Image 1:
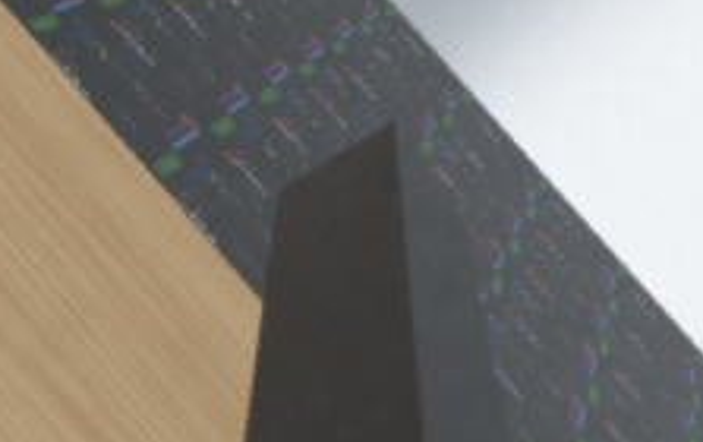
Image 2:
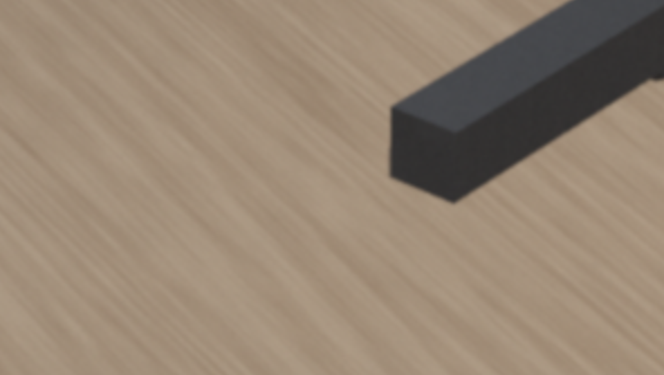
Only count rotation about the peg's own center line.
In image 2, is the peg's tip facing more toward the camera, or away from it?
Toward
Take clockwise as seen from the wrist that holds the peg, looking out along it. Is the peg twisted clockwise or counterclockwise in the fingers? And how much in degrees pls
Counterclockwise, 31.7°
